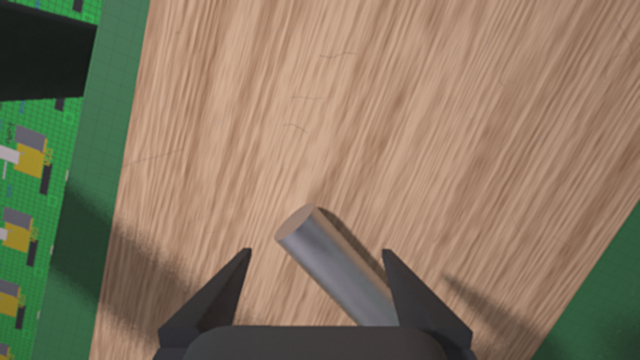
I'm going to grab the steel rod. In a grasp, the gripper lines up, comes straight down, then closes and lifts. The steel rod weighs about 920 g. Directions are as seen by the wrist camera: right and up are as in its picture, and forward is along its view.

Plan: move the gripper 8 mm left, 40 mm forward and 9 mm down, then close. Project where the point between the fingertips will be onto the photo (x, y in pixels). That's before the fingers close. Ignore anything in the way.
[305, 251]

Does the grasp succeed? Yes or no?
No
